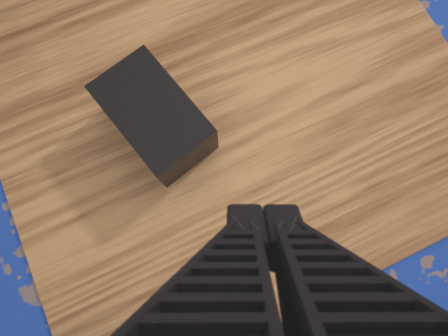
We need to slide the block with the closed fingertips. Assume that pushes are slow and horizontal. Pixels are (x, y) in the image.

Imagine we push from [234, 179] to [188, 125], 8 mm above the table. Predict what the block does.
It slides, and turns counterclockwise by about 10° (seen from above).
